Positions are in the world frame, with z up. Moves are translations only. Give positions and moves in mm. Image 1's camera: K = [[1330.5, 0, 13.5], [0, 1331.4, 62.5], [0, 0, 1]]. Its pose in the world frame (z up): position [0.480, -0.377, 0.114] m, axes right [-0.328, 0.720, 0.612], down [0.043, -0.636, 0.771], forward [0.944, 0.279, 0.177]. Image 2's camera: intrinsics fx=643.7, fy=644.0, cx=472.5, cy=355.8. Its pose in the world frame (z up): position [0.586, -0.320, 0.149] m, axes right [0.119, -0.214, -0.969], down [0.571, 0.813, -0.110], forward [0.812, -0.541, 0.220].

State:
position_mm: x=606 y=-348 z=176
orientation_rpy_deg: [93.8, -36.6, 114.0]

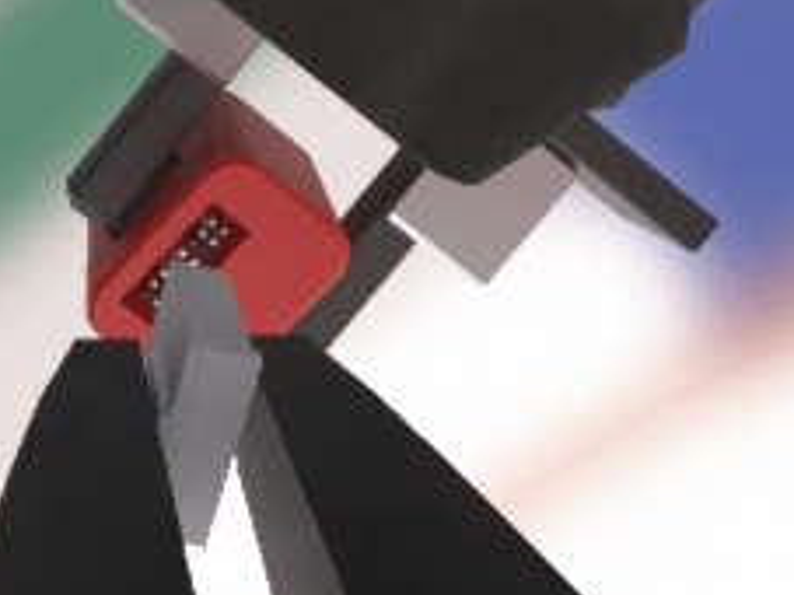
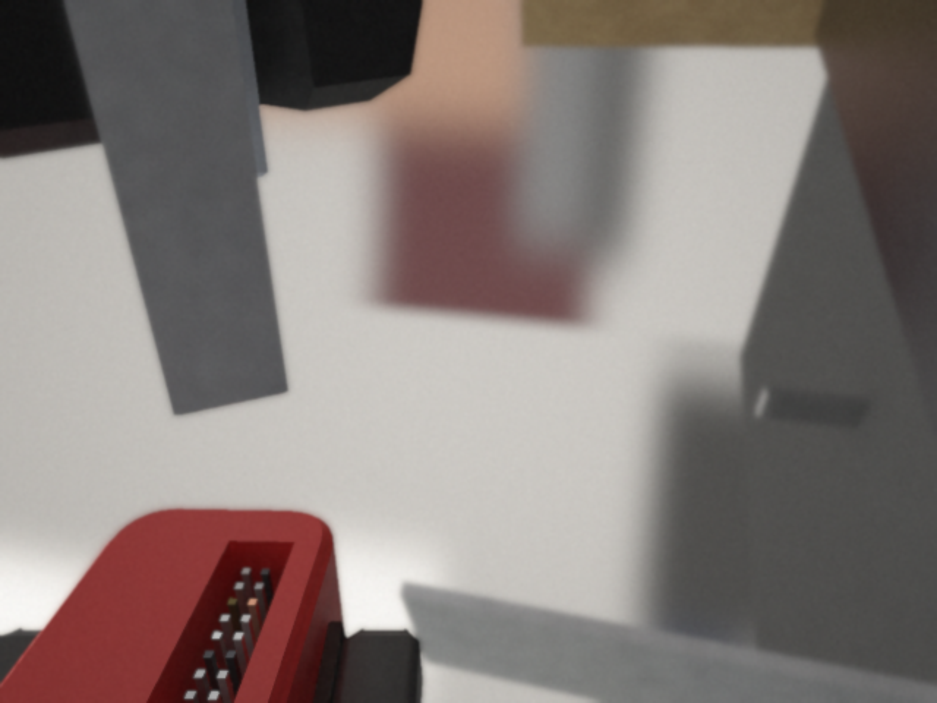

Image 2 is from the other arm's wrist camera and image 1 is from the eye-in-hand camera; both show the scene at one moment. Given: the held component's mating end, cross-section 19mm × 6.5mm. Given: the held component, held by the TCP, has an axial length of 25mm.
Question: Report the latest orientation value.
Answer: [93.8, -36.6, 114.0]
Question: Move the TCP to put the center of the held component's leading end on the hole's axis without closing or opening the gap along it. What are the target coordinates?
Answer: x=606 y=-348 z=181
